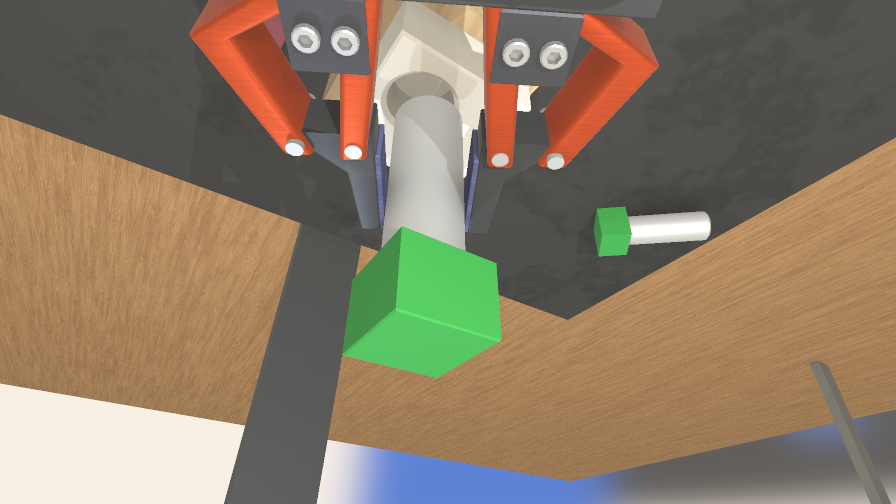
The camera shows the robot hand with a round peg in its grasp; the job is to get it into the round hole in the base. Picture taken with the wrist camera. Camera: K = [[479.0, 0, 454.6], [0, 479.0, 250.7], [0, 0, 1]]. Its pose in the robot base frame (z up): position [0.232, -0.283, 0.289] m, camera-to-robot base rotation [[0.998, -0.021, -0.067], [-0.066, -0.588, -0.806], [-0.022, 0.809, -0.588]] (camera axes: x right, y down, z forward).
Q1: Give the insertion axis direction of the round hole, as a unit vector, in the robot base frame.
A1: [0.00, 0.00, -1.00]
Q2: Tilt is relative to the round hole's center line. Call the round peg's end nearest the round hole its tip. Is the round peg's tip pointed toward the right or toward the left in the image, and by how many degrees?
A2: Toward the left, 2°
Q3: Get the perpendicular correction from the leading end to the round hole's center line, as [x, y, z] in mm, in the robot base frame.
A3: [-3.9, -0.1, 0.0]
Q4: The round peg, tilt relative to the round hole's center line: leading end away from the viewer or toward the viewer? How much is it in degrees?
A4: 0°
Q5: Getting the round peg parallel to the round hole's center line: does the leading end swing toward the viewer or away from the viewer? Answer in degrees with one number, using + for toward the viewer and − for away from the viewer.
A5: 0
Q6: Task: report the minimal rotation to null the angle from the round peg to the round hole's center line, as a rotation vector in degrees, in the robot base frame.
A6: [0, -2, 0]
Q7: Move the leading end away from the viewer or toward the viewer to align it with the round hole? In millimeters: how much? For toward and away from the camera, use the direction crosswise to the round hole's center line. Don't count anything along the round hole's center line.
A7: Away, 0.9 mm
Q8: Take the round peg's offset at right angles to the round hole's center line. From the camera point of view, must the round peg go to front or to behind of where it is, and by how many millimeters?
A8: To behind, 0.9 mm
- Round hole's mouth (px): (420, 106)
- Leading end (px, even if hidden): (428, 120)
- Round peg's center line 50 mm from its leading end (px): (424, 222)
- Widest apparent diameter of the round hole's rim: 69 px
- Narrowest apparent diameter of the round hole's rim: 56 px
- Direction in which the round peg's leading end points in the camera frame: [-0.01, -0.81, 0.59]
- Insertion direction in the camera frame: [0.02, -0.81, 0.59]
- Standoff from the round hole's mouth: 9.2 mm
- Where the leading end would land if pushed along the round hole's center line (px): (430, 105)
